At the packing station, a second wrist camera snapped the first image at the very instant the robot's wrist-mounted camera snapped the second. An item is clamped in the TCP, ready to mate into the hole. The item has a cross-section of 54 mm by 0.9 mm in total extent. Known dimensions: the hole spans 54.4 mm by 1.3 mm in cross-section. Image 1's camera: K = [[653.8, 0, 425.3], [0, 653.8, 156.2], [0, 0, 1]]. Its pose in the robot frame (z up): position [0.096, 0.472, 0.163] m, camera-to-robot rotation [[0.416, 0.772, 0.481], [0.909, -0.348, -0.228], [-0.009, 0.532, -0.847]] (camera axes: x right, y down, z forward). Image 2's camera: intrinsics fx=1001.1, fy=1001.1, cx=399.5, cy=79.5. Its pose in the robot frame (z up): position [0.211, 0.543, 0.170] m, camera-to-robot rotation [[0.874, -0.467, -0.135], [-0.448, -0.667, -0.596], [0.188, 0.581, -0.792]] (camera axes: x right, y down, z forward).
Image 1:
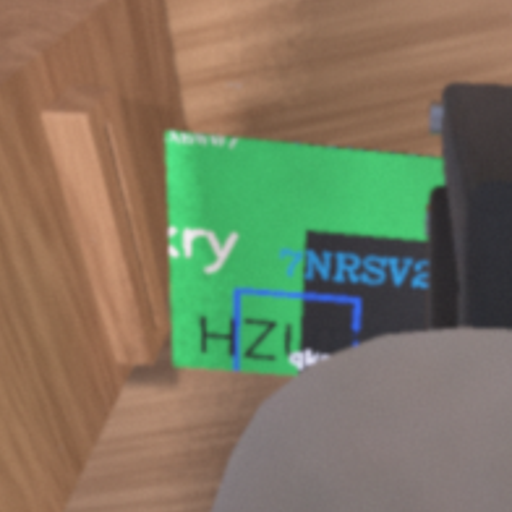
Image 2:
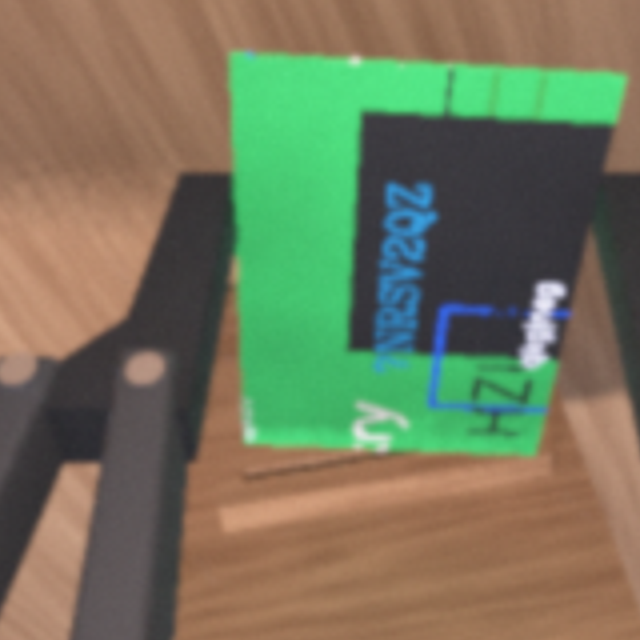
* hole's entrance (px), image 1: [135, 238]
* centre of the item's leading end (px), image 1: [170, 256]
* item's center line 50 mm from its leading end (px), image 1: [416, 277]
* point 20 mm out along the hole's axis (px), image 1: [231, 242]
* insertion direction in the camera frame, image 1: [-1.00, -0.04, -0.02]
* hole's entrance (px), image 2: [386, 451]
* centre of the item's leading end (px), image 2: [390, 448]
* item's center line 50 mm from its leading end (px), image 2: [410, 254]
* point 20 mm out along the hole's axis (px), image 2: [385, 387]
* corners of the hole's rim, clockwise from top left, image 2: [251, 471], [515, 426], [517, 432], [251, 477]
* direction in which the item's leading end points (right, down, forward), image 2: [-0.07, 0.82, 0.57]
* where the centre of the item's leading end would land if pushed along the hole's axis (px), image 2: [390, 476]
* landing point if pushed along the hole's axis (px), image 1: [124, 254]
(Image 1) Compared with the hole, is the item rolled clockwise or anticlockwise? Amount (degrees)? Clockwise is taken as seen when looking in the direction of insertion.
clockwise, 11 deg
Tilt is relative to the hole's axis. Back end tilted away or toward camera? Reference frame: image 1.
away
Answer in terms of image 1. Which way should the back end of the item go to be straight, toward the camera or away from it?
Toward the camera, by 3°.
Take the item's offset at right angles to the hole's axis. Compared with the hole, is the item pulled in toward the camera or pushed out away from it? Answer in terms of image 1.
Pulled in
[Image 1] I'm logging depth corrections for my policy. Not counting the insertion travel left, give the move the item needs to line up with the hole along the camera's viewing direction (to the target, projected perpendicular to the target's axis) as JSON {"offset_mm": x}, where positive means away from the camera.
{"offset_mm": 4.1}
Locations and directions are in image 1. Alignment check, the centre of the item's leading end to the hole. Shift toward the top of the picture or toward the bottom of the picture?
up
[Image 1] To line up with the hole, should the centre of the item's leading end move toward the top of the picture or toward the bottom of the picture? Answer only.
up
